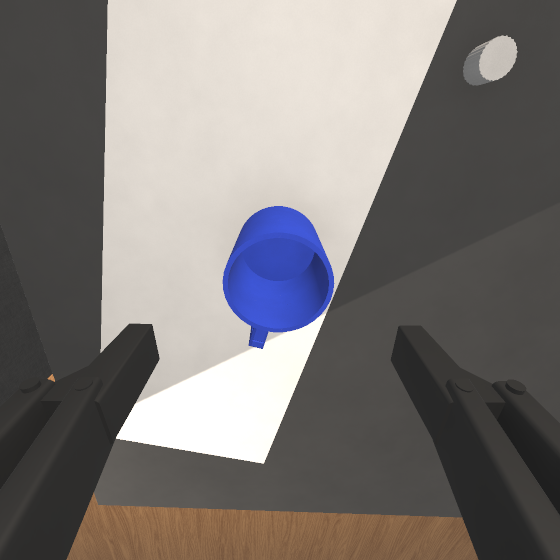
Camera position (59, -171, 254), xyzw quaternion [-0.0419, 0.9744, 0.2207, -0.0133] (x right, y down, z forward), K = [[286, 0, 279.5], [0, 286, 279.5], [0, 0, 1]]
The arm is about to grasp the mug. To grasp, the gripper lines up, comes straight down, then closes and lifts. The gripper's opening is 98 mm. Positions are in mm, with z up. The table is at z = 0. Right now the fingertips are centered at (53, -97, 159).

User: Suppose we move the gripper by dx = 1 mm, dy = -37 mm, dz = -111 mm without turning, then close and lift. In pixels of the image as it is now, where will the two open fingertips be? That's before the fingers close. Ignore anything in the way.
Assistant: (210, 200) and (349, 202)

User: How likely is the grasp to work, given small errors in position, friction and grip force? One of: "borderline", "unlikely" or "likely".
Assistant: unlikely

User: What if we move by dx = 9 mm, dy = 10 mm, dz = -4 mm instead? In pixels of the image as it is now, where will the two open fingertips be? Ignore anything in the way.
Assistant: (140, 352) and (364, 353)

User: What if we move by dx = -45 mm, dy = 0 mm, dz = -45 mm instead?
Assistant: (269, 297) and (443, 298)

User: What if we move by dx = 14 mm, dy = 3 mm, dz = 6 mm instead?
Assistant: (114, 354) and (362, 355)

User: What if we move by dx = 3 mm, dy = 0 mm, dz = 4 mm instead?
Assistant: (144, 349) and (390, 350)

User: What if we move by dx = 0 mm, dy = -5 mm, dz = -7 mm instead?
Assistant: (161, 322) and (391, 324)

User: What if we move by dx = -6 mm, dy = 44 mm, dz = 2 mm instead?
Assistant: (176, 421) and (384, 422)

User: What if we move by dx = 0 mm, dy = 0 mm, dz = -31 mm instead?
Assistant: (179, 304) and (372, 306)

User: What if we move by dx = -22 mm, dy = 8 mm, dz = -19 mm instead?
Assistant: (218, 333) and (418, 334)
